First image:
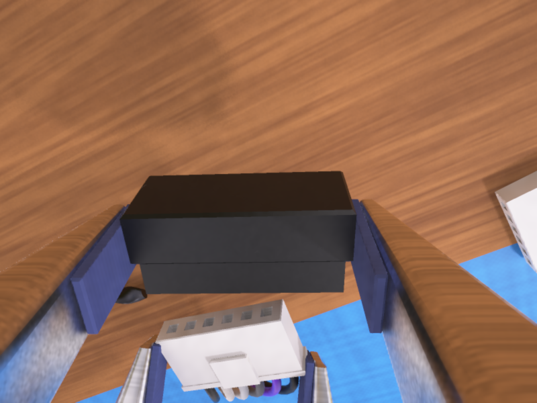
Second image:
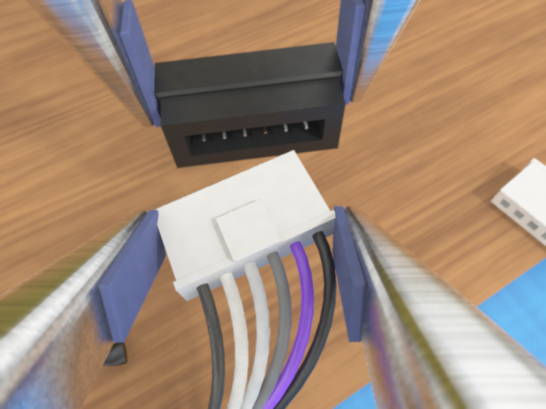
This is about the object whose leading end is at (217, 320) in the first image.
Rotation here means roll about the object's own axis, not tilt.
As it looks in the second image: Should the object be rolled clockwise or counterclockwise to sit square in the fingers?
clockwise
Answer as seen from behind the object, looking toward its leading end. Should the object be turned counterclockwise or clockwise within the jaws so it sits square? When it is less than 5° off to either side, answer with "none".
none
